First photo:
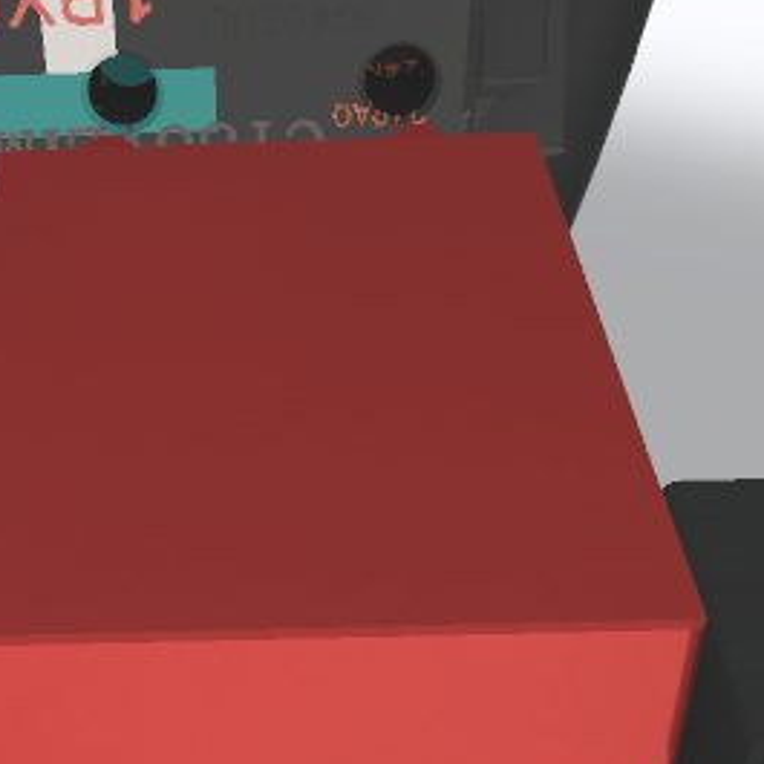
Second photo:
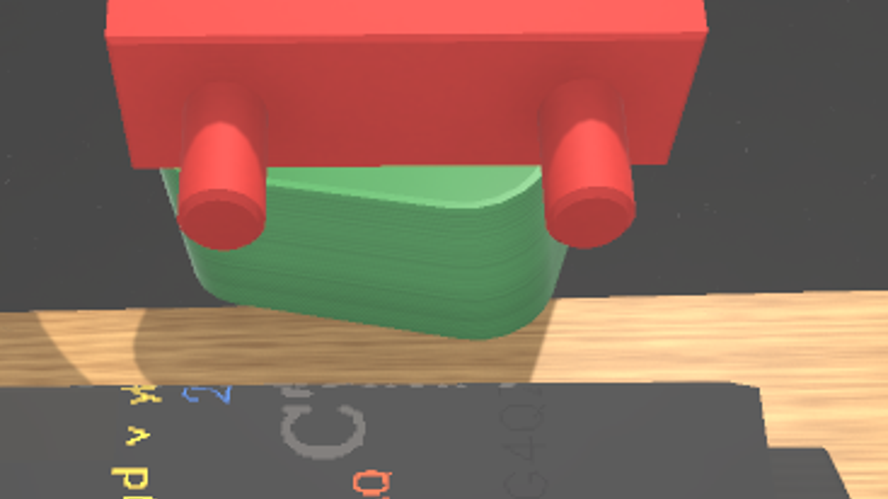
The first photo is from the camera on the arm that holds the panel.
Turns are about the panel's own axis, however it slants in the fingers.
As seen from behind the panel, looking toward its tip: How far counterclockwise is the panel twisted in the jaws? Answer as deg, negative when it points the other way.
0
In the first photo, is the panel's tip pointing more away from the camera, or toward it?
away
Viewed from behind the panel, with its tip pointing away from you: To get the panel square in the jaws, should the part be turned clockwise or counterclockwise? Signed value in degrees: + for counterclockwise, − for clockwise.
0
